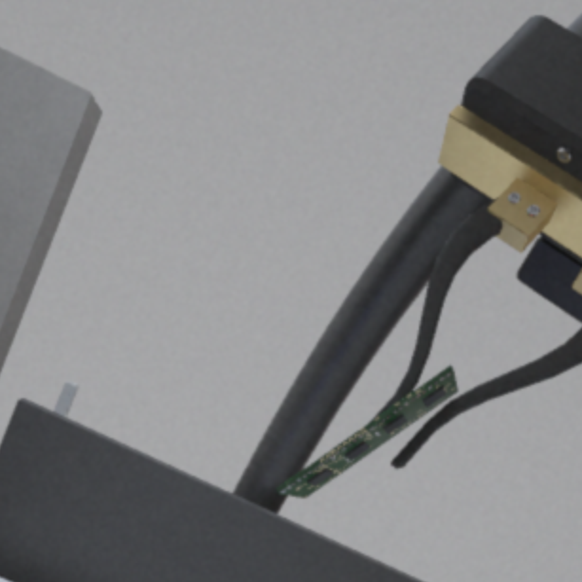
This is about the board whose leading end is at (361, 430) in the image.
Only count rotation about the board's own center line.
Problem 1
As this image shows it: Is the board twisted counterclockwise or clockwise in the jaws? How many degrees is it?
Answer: 17° clockwise
